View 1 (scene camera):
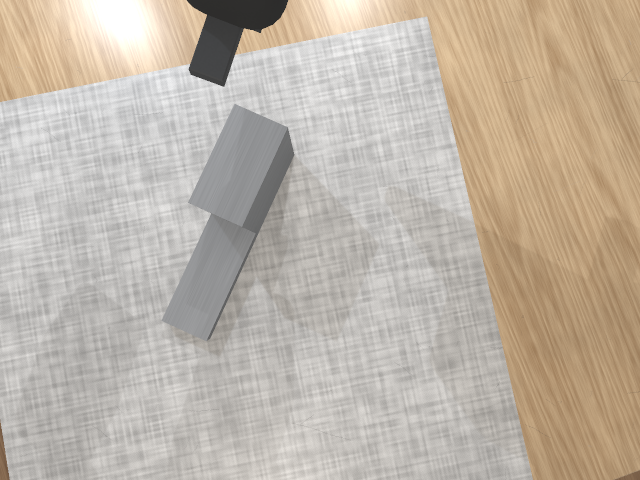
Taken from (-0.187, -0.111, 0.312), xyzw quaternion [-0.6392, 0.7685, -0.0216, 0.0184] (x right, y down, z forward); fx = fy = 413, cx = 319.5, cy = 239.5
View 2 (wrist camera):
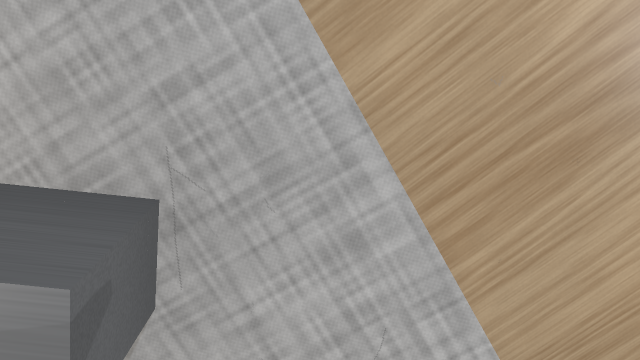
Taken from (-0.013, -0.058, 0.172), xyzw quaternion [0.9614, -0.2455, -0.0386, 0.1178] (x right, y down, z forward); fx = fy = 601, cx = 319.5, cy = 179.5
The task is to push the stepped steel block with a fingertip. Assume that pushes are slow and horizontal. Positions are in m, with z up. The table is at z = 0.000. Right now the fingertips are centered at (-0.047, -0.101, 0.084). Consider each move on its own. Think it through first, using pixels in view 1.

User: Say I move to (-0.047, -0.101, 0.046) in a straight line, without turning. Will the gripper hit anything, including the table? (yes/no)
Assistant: Path of the gripper's tip: (259, 24) to (267, 57)
Height above the table: 0.084 m to 0.046 m
Nothing is in the way.
Answer: no

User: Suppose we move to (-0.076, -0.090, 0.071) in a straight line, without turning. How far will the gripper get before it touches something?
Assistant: Path of the gripper's tip: (259, 24) to (251, 86)
Height above the table: 0.084 m to 0.071 m
Nothing is in the way.
Answer: All the way

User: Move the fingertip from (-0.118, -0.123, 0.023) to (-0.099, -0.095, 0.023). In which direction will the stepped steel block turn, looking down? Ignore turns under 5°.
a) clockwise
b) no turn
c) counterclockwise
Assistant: Center of mass: (240, 194)
Path: (319, 163) to (276, 144)
Looking along the push, its line passes 0.043 m right of the center of mass.
Pushing on the right turns it counterclockwise.
Answer: c

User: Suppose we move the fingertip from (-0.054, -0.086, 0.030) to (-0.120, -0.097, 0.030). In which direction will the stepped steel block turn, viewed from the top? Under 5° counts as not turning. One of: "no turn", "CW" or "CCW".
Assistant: Center of mass: (240, 194)
Path: (251, 82) to (283, 171)
Looking along the push, its line passes 0.033 m left of the center of mass.
Pushing on the left turns it clockwise.
Answer: CW
